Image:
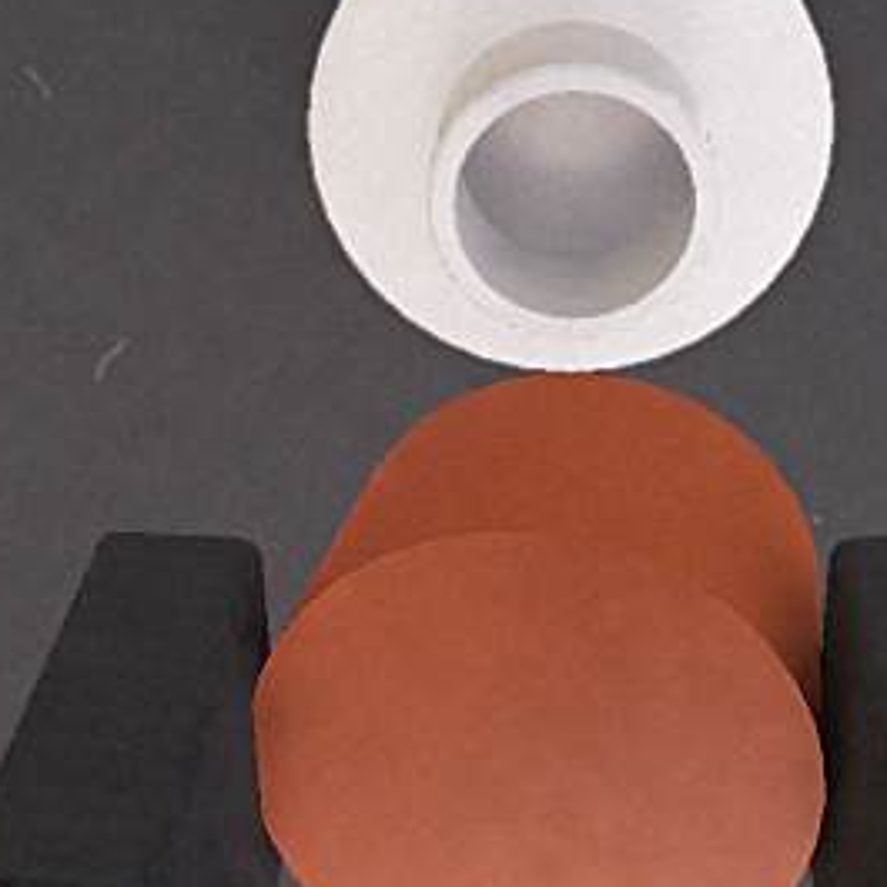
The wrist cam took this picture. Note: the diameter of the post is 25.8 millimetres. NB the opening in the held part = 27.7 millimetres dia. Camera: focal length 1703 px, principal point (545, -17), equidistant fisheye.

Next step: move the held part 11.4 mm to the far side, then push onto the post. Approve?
No. That move goes the wrong way. Tilt the held part's back end 7 degrees right and 6 degrees to the far side, pivoting on its leading end. Move the held part 11.4 mm to the near side. Then guide it straight on.
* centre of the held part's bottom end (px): (580, 590)
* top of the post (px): (574, 207)
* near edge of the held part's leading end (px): (575, 371)
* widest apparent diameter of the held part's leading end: 472 px
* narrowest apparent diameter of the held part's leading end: 408 px
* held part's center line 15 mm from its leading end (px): (551, 706)
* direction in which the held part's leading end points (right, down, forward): [0.13, -0.13, 0.98]
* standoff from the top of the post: 42.6 mm
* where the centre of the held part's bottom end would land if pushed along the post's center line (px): (571, 327)
